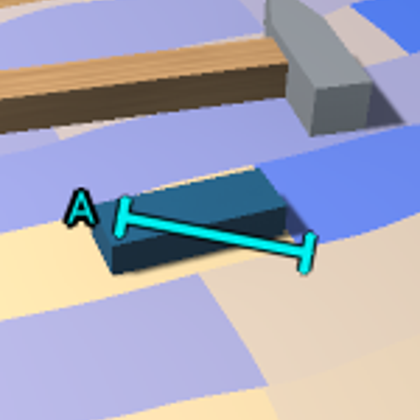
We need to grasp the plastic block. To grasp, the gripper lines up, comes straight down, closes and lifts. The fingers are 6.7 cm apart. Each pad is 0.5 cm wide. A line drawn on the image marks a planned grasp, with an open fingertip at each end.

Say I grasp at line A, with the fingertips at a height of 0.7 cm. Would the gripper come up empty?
Yes
